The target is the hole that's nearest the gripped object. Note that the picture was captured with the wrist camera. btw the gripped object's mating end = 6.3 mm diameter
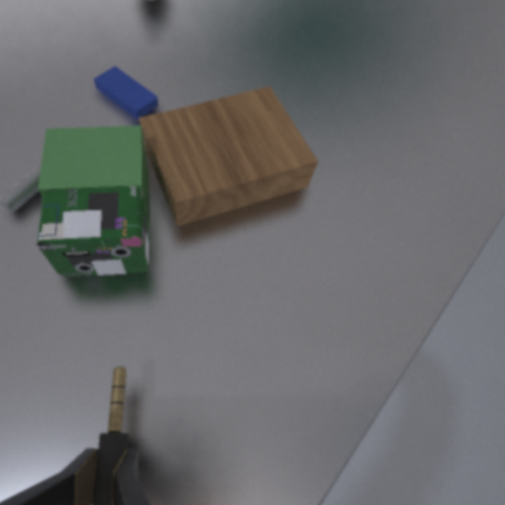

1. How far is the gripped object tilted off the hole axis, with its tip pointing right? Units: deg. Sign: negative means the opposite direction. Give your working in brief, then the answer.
Tip at (120, 367)
50 mm back along its center line: (109, 483)
If it were straight, that would be at (118, 482)
The difference has a component of 8.9 px left
At about 2.42 px/mm, that's 8.9 / 2.42 = 3.7 mm
Its tail end leans asin(3.7 / 50) = 4° that way, so its tip points right
Final answer: 4
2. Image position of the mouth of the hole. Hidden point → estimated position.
(121, 252)
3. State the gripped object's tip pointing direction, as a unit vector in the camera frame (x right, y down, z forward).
[-0.01, -0.91, 0.41]
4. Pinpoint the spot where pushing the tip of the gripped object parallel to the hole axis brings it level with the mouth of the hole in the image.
(122, 254)
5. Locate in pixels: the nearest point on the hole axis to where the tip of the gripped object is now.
(119, 366)
